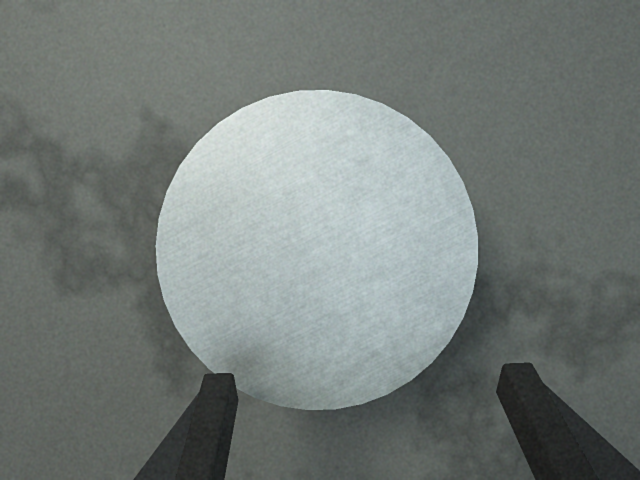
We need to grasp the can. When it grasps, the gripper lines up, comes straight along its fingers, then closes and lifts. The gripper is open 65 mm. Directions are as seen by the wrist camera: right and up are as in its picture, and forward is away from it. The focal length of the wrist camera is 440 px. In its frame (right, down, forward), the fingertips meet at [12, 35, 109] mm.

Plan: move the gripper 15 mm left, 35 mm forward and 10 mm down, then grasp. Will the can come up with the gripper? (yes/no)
no

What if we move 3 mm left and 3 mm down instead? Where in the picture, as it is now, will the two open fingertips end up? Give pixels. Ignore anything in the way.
[225, 397] and [487, 388]

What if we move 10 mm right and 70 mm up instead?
[275, 104] and [536, 94]
